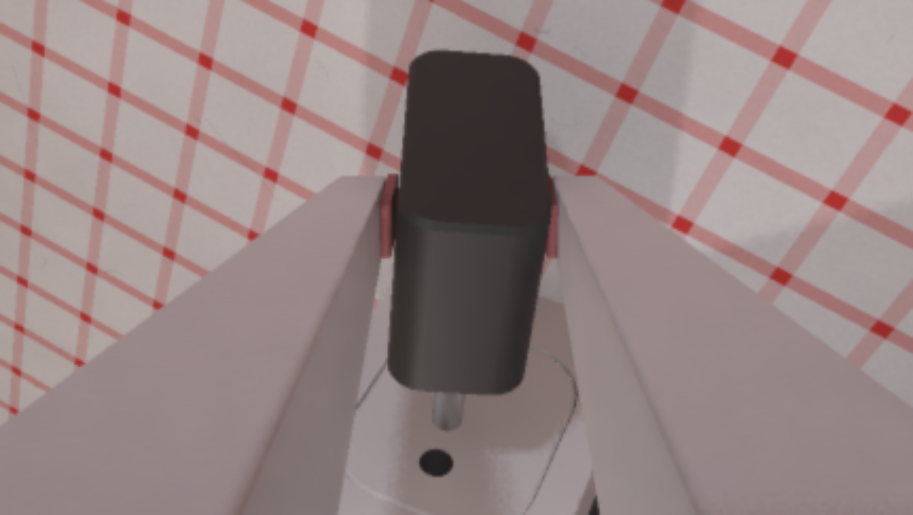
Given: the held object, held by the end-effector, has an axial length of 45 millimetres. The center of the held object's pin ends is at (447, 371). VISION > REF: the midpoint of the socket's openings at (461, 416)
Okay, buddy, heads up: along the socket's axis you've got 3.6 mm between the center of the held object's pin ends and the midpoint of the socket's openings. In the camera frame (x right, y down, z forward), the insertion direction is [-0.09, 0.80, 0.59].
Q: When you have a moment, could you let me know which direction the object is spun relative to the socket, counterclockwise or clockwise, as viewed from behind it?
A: Counterclockwise
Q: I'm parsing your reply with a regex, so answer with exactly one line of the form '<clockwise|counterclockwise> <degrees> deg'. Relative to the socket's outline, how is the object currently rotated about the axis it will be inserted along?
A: counterclockwise 22 deg
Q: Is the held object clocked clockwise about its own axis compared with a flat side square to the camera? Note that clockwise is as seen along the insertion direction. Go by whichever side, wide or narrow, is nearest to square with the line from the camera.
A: No
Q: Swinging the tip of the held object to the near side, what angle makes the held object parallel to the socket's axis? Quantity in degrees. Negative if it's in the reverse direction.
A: 0
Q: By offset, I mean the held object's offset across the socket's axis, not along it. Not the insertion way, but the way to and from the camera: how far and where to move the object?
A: 5.0 mm closer to the camera
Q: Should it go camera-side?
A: Yes.
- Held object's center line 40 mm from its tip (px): (472, 158)
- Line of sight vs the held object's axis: 43°
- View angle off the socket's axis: 41°
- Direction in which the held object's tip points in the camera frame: [-0.09, 0.80, 0.59]
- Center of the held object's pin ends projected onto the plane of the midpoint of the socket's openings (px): (446, 388)
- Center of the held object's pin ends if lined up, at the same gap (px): (463, 399)
